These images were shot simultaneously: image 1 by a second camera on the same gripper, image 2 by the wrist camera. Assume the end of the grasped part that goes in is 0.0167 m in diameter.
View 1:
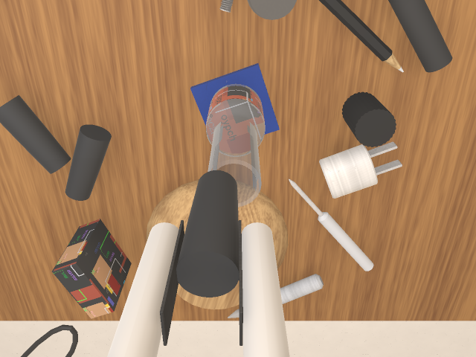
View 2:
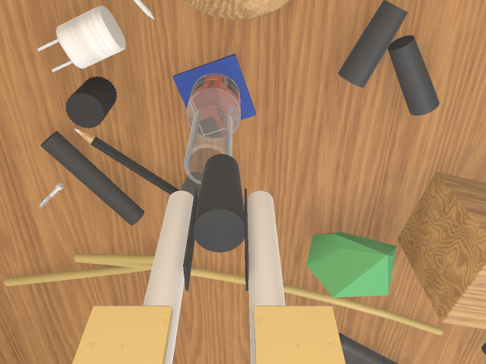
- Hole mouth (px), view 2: (207, 165)
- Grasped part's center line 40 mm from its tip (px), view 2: (219, 223)
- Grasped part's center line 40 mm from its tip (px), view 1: (208, 263)
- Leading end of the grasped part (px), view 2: (221, 169)
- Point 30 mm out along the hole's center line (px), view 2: (203, 205)
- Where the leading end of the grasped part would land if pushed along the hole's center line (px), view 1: (217, 183)
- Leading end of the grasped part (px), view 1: (217, 187)
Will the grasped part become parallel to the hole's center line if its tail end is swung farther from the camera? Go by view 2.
Yes
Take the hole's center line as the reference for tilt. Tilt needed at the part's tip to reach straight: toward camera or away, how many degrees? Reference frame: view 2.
Toward, 2.9°
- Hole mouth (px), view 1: (233, 184)
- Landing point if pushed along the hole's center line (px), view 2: (221, 166)
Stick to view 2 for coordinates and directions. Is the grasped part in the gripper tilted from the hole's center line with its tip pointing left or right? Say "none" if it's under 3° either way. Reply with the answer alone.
none
